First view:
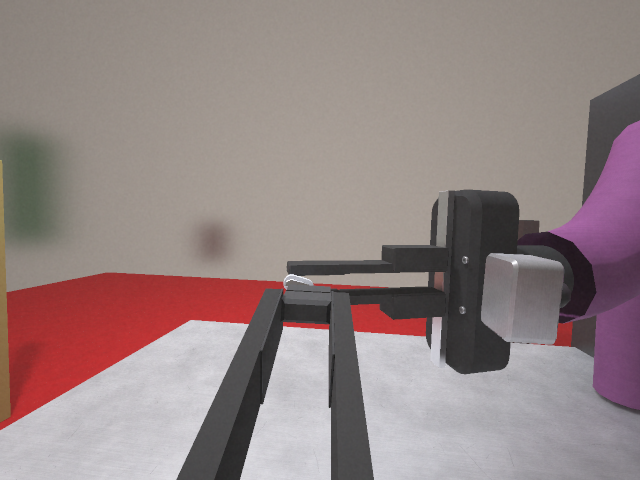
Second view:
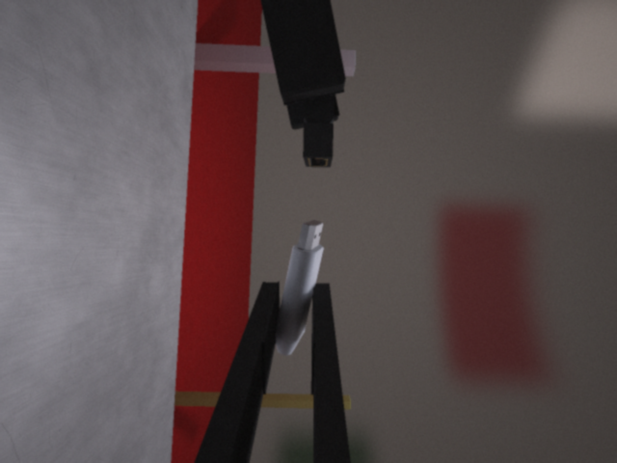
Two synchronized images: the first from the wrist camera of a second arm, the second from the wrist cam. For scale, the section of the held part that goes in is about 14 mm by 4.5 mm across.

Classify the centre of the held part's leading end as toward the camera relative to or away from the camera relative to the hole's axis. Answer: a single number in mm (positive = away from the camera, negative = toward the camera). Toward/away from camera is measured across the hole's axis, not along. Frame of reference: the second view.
7

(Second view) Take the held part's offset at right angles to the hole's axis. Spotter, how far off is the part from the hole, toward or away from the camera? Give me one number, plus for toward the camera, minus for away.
-7 mm

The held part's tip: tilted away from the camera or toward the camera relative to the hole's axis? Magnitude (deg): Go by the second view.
7° toward

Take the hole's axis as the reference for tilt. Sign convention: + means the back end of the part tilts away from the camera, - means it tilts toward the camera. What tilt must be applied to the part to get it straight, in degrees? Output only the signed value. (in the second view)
-7

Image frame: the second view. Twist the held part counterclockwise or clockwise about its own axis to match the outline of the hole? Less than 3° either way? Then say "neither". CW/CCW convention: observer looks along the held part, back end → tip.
clockwise

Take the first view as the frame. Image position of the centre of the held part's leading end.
(299, 285)

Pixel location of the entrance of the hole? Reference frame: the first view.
(309, 295)

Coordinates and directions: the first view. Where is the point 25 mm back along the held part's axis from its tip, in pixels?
(297, 283)

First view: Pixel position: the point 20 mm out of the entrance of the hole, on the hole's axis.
(311, 284)

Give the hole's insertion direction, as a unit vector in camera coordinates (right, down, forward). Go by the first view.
[0.01, 0.06, -1.00]

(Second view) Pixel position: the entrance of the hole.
(318, 162)

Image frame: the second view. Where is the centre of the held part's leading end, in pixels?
(314, 222)

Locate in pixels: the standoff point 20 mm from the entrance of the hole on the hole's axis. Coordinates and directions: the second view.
(316, 222)

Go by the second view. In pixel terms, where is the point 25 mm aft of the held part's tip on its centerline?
(300, 286)

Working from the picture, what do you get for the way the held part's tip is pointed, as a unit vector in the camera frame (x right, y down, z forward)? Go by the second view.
[0.21, -0.96, -0.17]

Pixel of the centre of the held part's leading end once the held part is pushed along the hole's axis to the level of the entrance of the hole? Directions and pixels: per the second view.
(315, 165)

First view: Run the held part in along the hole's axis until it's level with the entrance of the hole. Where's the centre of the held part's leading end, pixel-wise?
(294, 296)
